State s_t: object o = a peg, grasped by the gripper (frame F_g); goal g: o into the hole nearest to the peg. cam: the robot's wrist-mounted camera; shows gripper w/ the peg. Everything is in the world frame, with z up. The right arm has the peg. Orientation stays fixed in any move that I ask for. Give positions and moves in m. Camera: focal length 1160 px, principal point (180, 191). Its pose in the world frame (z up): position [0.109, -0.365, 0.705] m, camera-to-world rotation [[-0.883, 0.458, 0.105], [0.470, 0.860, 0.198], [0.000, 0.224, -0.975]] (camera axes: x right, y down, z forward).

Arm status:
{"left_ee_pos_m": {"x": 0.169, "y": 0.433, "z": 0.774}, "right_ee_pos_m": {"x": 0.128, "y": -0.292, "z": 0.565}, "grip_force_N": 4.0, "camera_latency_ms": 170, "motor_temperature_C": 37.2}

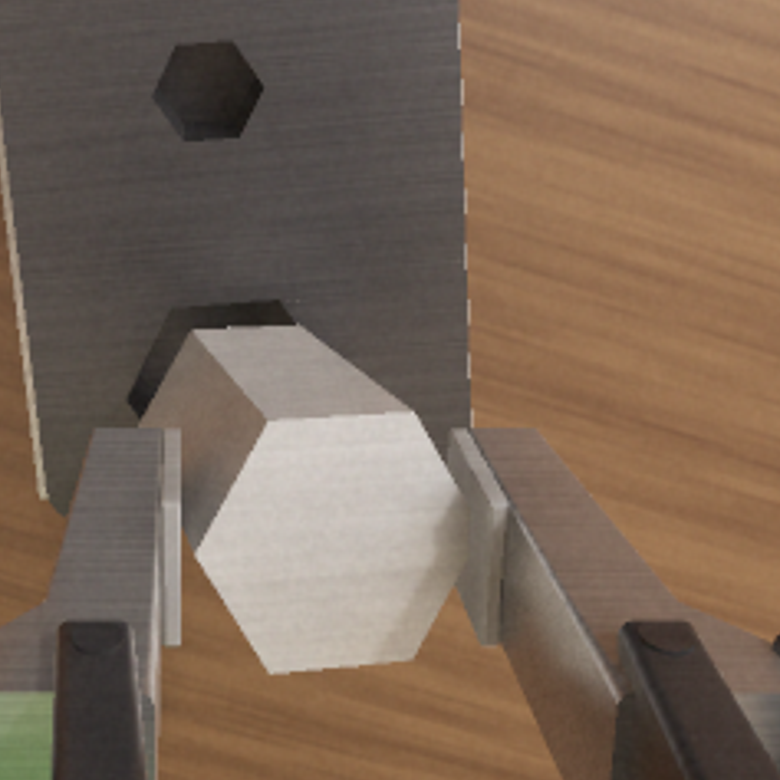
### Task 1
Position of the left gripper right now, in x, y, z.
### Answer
{"x": 0.169, "y": 0.433, "z": 0.774}

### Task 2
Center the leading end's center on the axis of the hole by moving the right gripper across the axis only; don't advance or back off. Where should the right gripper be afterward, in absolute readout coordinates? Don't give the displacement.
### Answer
{"x": 0.130, "y": -0.293, "z": 0.565}
